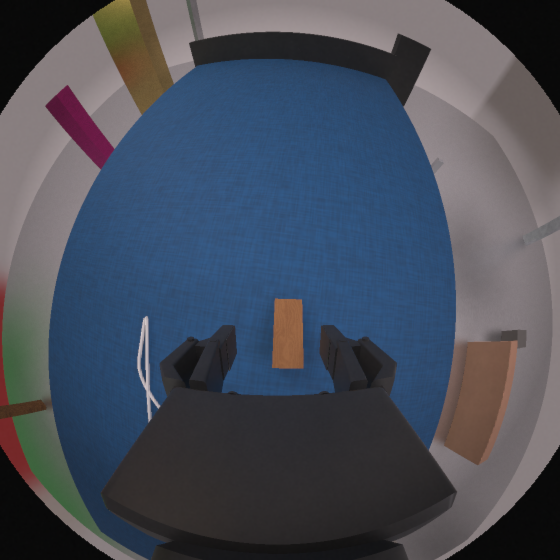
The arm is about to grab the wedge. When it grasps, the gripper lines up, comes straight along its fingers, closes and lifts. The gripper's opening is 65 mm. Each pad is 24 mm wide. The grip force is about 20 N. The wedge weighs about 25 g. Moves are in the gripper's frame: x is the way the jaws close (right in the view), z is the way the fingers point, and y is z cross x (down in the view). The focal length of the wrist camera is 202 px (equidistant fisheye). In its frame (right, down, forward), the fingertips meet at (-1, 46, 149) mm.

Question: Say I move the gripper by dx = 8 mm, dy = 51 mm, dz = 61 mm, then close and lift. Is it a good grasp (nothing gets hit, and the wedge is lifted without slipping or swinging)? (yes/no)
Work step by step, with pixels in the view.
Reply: Open fingertips: (256, 358) and (313, 357)
Their height above the table: 10 mm
Way in: clear.
The fingers overlap it by 22 mm from their tips.
Width at the pads: 32 mm
Once gripped, the pads press on it head-on.
Weight: about 25 g
Center of mass: (287, 340)
The pads can hold that.
Answer: yes

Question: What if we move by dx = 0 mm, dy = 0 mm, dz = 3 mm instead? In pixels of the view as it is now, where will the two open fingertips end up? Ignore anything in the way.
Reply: (236, 337) and (319, 337)

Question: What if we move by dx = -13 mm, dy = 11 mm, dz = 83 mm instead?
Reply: (239, 319) and (294, 319)

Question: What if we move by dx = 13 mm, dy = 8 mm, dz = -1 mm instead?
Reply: (253, 350) and (336, 348)

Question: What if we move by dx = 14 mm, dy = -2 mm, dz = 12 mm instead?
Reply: (255, 331) and (334, 330)

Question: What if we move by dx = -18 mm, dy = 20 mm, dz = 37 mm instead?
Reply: (226, 341) and (292, 342)

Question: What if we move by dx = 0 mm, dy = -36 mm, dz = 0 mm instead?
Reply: (233, 293) and (322, 293)

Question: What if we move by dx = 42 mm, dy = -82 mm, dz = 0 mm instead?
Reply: (291, 229) and (375, 233)

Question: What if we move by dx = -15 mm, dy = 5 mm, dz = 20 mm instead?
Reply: (224, 334) and (298, 335)
